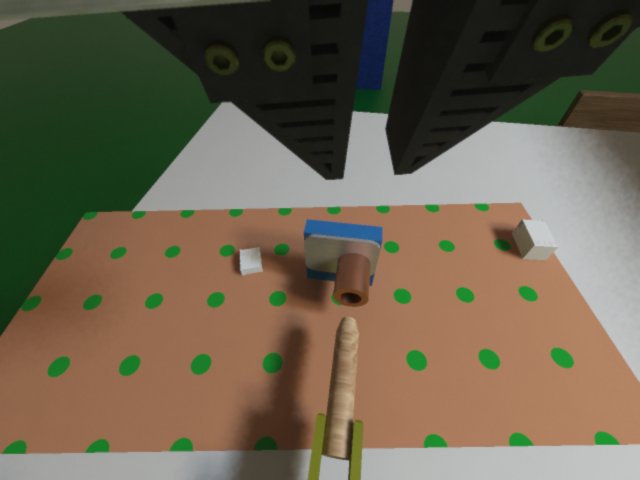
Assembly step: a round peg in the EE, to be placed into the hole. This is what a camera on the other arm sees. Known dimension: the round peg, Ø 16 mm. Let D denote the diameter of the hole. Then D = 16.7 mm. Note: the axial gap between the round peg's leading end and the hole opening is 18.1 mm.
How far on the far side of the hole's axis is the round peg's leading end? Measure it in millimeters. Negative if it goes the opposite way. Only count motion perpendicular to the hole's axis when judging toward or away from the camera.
-0.1

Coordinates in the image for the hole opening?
(350, 298)

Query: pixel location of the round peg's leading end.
(348, 320)

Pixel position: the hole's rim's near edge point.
(351, 292)

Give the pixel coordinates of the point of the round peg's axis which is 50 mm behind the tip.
(341, 395)

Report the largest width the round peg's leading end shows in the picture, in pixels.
14 px

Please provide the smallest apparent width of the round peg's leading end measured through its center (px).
6 px

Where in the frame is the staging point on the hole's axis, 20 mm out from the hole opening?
(348, 322)

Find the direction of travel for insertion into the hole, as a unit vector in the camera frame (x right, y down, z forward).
[0.16, -0.76, 0.63]

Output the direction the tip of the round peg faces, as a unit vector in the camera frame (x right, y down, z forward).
[0.16, -0.76, 0.64]

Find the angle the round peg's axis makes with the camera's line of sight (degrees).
65°

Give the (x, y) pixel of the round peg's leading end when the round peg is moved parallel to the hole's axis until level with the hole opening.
(350, 298)
